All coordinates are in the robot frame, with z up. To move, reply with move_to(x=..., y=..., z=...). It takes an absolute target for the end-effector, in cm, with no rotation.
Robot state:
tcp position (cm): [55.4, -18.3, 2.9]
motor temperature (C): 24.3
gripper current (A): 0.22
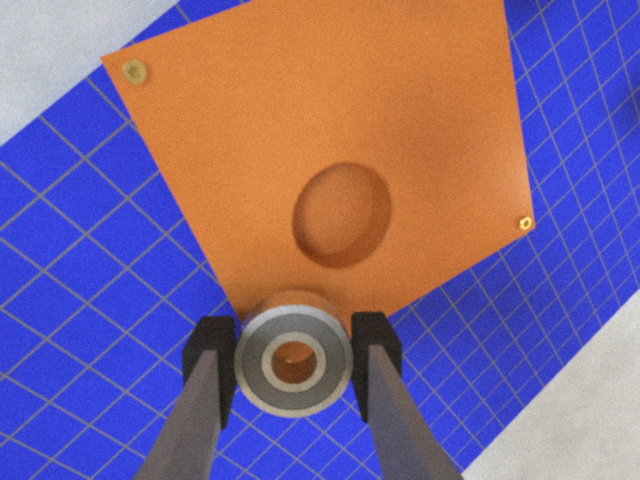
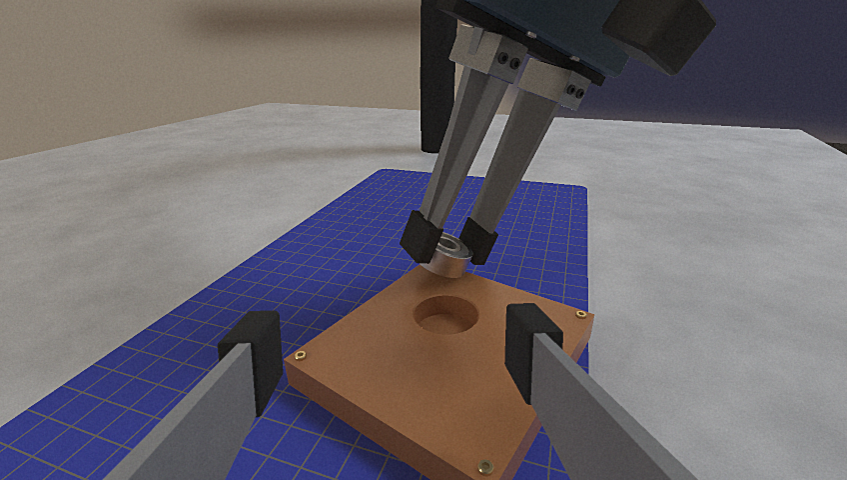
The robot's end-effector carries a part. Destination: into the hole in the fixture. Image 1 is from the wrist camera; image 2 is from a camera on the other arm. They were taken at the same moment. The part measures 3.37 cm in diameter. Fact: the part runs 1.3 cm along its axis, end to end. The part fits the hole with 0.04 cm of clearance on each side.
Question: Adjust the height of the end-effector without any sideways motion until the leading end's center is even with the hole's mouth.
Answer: move_to(x=55.4, y=-18.3, z=2.1)
